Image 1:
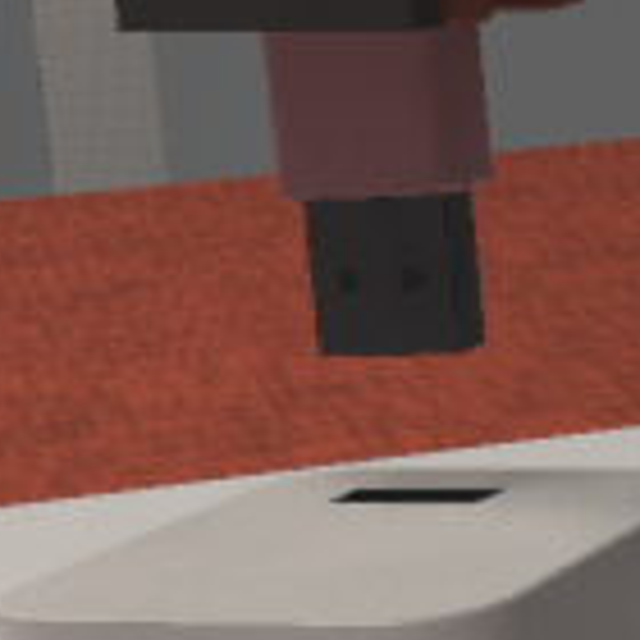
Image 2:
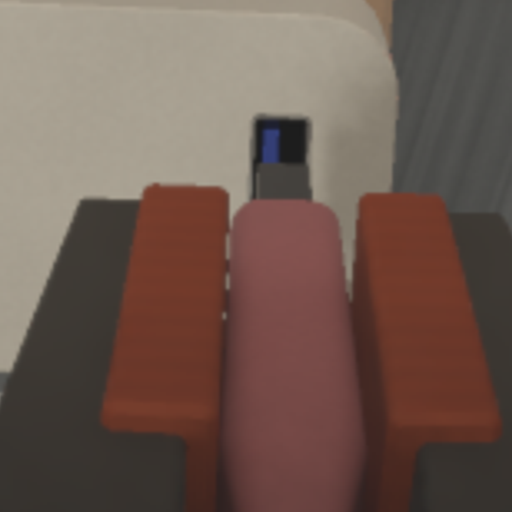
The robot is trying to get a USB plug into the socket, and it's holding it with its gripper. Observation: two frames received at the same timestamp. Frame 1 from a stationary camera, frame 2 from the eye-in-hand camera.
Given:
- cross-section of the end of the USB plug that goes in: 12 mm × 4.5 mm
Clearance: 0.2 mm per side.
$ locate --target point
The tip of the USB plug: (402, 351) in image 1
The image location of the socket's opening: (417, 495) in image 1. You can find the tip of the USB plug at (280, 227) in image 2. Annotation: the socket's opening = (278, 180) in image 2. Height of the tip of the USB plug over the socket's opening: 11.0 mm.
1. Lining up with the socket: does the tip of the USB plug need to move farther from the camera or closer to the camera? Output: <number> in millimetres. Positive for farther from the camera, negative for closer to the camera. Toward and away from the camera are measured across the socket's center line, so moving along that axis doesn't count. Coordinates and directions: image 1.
0.0
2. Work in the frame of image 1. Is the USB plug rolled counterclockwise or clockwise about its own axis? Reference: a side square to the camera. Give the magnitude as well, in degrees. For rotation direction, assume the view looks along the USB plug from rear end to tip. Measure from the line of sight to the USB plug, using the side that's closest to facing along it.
Clockwise, 28 degrees
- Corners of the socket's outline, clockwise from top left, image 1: (328, 502), (359, 489), (505, 489), (477, 503)
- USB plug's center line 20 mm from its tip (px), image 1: (375, 82)
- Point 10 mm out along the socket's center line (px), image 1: (404, 364)
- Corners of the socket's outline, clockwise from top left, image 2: (255, 117), (308, 119), (301, 242), (249, 240)
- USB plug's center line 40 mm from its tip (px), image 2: (286, 481)
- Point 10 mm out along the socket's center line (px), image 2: (280, 223)
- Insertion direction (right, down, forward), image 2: [0.03, -0.25, 0.97]
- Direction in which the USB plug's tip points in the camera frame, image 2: [0.03, -0.24, 0.97]
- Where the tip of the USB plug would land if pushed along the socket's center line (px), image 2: (278, 180)
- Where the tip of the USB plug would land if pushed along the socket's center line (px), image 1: (416, 495)
